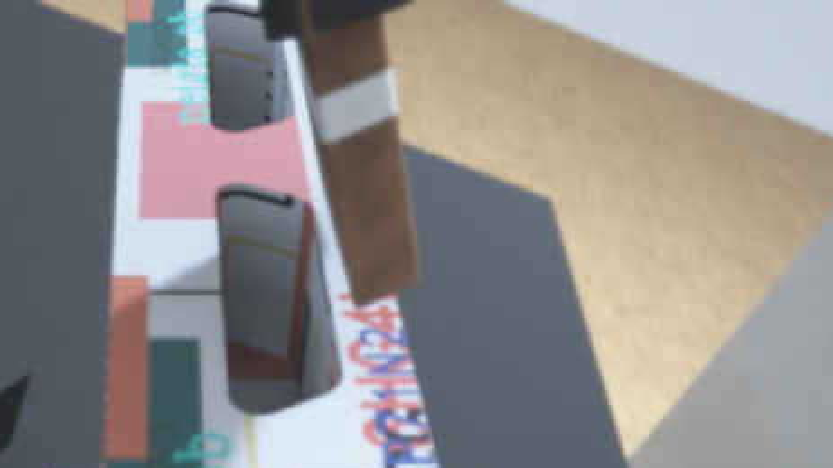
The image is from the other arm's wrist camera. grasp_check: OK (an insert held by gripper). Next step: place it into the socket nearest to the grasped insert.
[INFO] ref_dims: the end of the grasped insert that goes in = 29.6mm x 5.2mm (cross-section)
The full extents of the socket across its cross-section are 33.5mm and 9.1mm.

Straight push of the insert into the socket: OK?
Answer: Not yet. Tilt the insert's back end 17.6° to the right and 11.4° nearer to the camera, pivoting on its leading end. Shift the insert 7.2 mm to the left and 1.4 mm nearer to the camera. Then push it straight in.

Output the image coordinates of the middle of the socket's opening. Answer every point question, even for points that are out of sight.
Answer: (274, 284)

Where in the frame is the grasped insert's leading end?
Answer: (368, 236)

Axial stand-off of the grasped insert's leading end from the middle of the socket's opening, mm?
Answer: 4.6 mm

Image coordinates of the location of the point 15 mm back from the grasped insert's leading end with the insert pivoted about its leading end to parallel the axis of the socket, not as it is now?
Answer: (397, 52)
